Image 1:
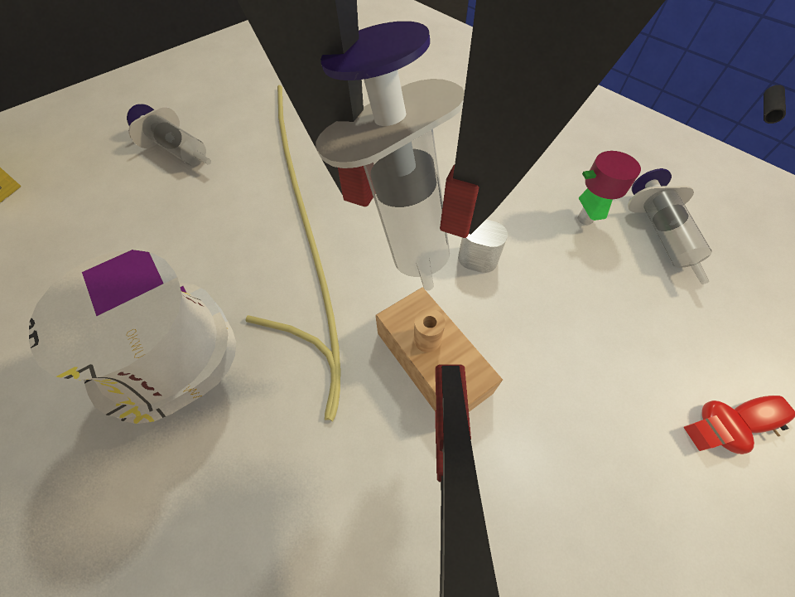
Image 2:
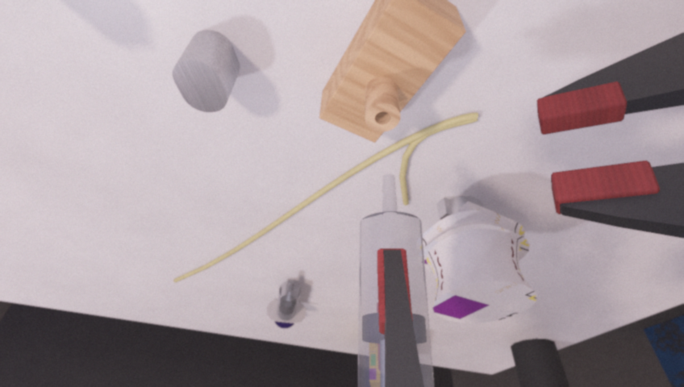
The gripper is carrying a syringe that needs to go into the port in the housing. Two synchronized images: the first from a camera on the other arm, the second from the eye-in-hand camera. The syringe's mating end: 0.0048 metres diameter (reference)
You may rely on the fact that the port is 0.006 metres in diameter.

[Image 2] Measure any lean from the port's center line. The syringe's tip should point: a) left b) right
a
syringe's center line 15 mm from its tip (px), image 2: (390, 218)

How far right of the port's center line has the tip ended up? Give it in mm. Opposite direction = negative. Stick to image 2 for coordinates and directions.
0.8

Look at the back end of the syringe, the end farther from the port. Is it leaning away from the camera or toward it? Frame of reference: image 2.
Away

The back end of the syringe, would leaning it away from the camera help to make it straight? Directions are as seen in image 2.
No
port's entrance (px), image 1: (429, 321)
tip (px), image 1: (428, 286)

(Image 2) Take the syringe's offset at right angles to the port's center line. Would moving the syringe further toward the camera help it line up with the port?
Yes

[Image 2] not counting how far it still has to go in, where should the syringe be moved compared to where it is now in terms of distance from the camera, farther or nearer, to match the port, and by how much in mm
nearer, 2.2 mm
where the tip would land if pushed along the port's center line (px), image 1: (424, 322)
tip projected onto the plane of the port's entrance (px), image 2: (385, 122)
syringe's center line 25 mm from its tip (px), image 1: (417, 237)
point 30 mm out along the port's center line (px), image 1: (435, 283)
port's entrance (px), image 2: (382, 118)
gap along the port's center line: 28.0 mm
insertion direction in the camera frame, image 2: [0.03, -0.76, 0.65]
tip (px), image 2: (388, 176)
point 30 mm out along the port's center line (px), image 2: (386, 176)

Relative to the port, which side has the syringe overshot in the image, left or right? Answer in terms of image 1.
Left
